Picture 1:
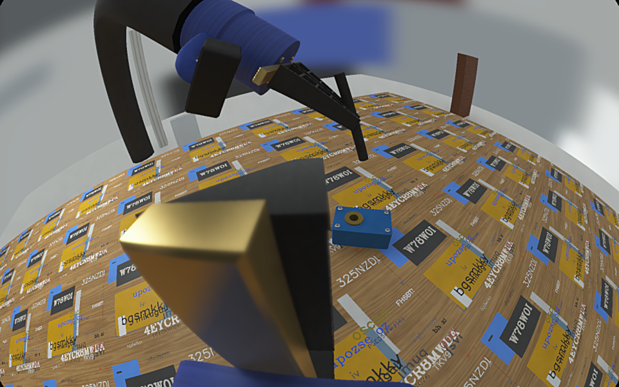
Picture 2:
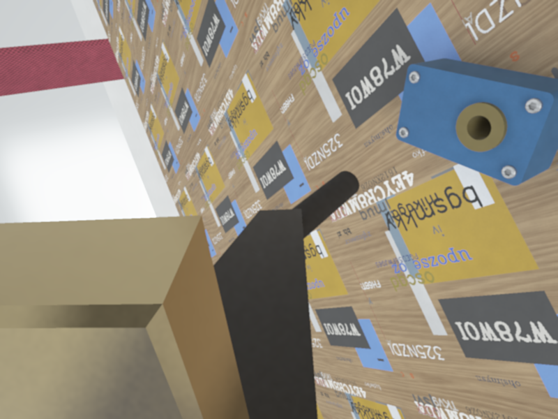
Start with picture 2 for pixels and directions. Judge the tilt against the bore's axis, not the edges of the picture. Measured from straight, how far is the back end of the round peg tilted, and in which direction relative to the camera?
12°, toward the camera
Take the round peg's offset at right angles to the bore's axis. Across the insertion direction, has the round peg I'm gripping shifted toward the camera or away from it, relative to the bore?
It has shifted away from the camera.
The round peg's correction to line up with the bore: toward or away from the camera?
Toward
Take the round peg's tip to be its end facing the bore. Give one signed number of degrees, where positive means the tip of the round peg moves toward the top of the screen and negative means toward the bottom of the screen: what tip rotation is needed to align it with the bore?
-12
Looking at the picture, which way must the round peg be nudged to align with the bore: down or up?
Up
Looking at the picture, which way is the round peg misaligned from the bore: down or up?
Down
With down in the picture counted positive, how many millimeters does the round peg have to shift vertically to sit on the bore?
-2.5 mm
